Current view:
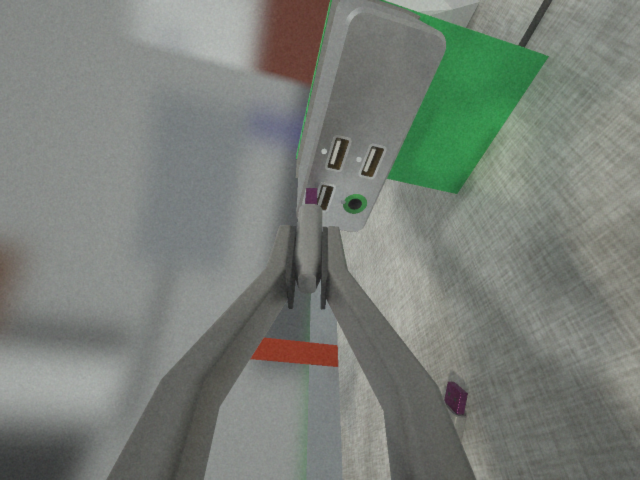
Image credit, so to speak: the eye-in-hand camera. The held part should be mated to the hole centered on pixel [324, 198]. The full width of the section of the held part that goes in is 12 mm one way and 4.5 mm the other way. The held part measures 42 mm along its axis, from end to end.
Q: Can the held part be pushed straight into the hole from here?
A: Not yet. Swing the held part's tail end 2 degrees to the right, pivoting on its tip. Twist it 13 degrees clockwise, as seen from its tail end. Move the held part 5 mm to the right and 3 mm further from the camera. Then push it straight in.
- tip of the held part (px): [311, 200]
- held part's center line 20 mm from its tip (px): [309, 234]
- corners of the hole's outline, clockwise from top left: [321, 184], [334, 186], [326, 210], [314, 208]
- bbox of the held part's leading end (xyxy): [306, 187, 317, 211]
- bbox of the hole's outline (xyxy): [314, 184, 334, 210]
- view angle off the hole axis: 35 degrees
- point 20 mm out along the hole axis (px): [325, 228]
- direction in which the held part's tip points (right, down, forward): [0.01, -0.70, 0.72]
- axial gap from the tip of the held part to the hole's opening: 6 mm
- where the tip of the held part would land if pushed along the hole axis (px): [311, 191]
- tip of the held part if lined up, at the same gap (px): [324, 206]
